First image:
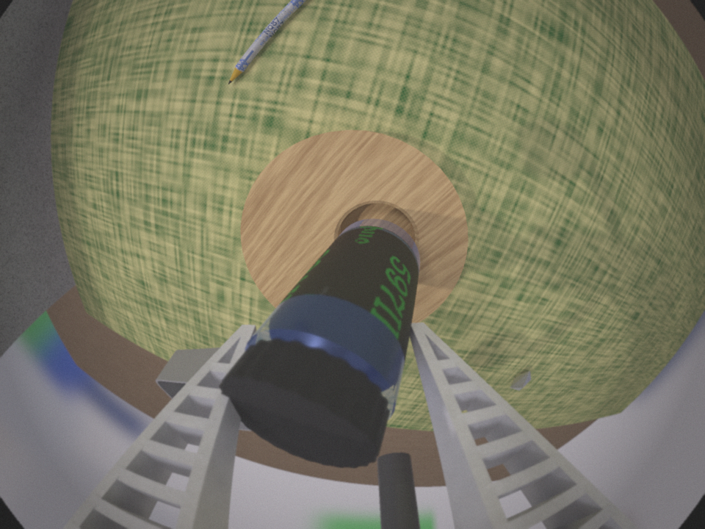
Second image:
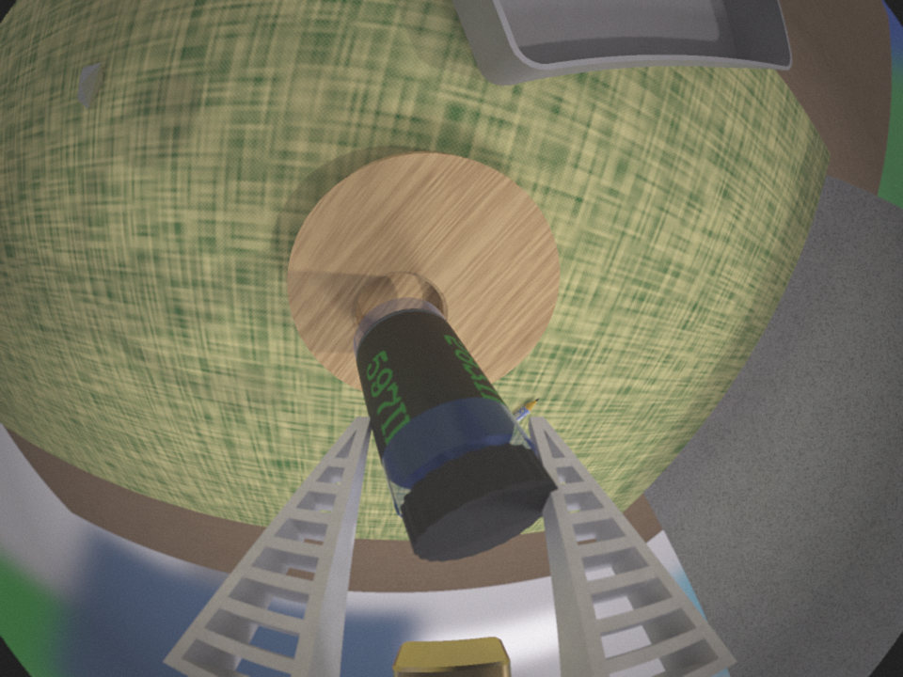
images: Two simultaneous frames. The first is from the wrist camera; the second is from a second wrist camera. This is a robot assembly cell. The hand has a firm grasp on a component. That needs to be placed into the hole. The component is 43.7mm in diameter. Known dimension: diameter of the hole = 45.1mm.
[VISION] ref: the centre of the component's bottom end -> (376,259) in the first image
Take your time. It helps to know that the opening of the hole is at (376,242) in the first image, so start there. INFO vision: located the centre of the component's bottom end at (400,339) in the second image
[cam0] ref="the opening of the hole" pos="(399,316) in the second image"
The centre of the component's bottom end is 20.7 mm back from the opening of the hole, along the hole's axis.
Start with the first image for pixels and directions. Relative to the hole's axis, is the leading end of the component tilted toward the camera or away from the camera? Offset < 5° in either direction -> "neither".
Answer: neither
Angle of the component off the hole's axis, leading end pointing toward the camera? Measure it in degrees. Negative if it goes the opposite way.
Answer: -1
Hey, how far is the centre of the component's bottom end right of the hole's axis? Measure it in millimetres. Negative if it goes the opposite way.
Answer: 0
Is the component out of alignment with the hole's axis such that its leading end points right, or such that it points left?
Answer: Right
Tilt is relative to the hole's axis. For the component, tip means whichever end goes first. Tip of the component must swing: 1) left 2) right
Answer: 1
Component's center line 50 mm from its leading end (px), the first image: (346,323)
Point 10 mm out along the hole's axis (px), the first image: (376,249)
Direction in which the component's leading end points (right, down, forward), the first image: [0.28, -0.44, 0.85]
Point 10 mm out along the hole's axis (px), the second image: (400,326)
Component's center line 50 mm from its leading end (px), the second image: (435,417)
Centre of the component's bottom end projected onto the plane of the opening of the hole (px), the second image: (399,316)
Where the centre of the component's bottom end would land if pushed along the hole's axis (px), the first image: (376,242)
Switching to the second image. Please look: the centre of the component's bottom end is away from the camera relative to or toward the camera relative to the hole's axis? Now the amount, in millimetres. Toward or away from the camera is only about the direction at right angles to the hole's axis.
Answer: 0 mm
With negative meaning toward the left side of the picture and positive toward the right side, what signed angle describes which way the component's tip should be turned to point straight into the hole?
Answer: +12°
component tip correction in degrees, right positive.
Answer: 12
